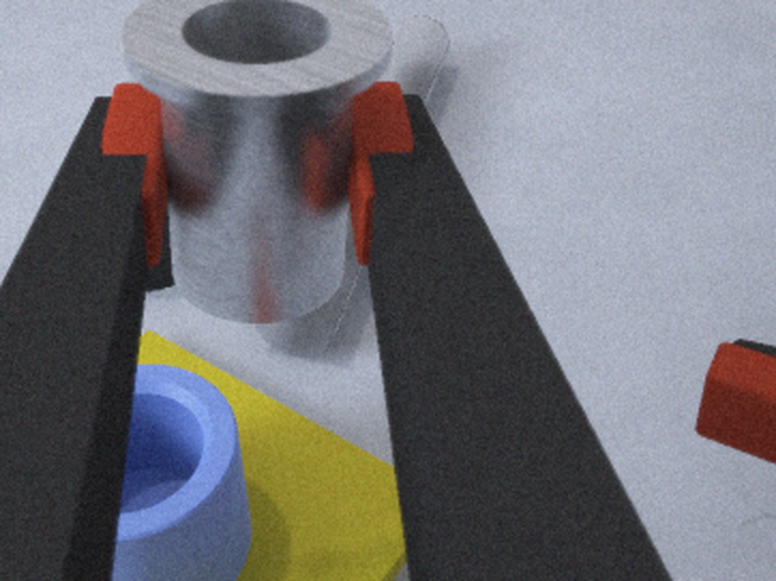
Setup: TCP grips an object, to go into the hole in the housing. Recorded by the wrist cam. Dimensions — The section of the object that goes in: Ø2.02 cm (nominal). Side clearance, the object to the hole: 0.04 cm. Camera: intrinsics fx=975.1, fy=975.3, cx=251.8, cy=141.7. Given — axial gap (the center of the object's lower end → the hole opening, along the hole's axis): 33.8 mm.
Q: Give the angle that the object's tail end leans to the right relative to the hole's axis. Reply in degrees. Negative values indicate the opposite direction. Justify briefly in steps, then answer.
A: Lower end at (258, 264)
30 mm back along its center line: (256, 34)
If it were straight, that would be at (233, 36)
The difference has a component of 23.0 px to the right
At about 9.8 px/mm, that's 23.0 / 9.8 = 2.3 mm
Its tail end leans asin(2.3 / 30) = 4° that way, so its lower end points to the left
=> 4

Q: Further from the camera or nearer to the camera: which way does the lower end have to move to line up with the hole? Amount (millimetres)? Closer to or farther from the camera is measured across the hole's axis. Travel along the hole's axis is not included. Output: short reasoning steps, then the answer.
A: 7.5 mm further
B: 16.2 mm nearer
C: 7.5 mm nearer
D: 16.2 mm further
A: Lower end at (258, 264), hole at (128, 442)
Gap along the axis ≈ 33.8 mm
Pushed straight in, it lands at (279, 455)
Its miss has a component of 42.8 px nearer to the camera
Scale that way ≈ 5.71 px/mm
Offset = 42.8 / 5.71 = 7.5 mm
=> A
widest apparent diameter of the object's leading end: 171 px
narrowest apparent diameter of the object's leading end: 110 px
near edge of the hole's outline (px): (134, 504)
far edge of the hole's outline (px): (123, 388)
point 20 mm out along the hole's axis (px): (104, 338)
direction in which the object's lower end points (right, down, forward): [0.01, 0.84, 0.54]
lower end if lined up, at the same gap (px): (85, 256)
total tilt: 5 degrees
